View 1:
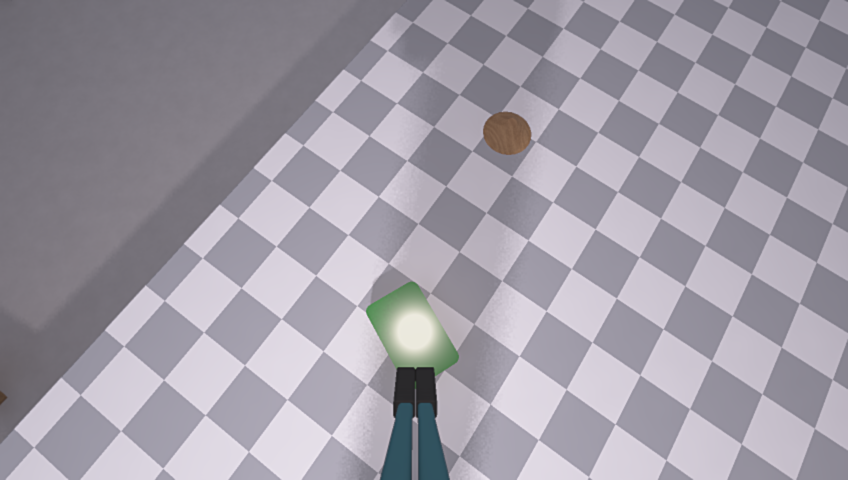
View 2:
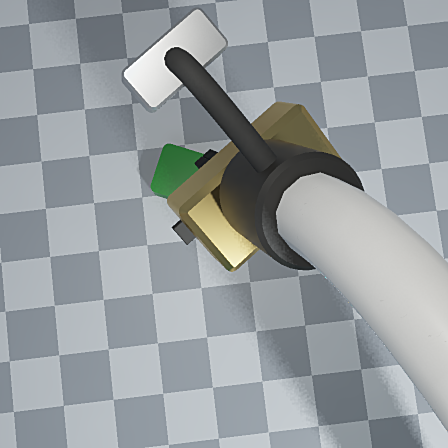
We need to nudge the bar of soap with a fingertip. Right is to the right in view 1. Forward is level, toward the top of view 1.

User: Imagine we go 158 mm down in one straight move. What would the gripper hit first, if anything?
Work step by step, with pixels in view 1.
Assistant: Path of the gripper's tip: [415, 374] to [415, 353]
Height above the table: 172 mm to 14 mm
After 146 mm, a finger hits the bar of soap at [413, 358].
Answer: The bar of soap
